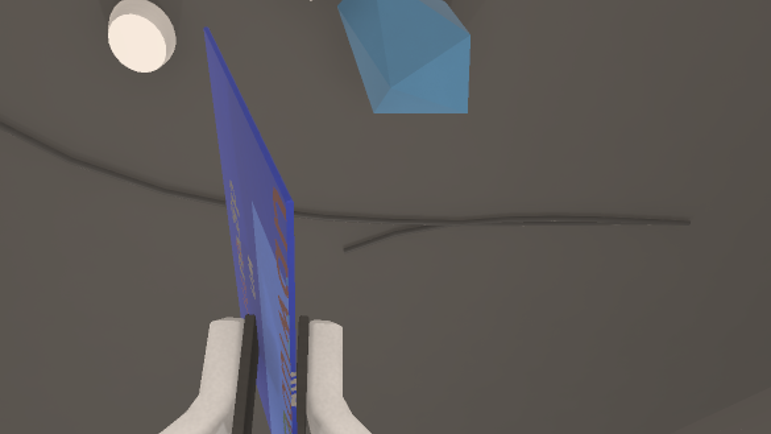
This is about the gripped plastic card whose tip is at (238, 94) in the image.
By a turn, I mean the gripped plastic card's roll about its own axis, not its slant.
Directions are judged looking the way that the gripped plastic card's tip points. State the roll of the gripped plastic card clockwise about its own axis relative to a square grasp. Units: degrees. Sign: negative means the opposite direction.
+18.6
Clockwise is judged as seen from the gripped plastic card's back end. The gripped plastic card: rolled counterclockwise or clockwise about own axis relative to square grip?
Clockwise
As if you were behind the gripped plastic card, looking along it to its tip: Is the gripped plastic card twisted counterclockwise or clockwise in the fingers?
Clockwise
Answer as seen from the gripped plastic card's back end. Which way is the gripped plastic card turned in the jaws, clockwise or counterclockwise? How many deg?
Clockwise, 18.6°
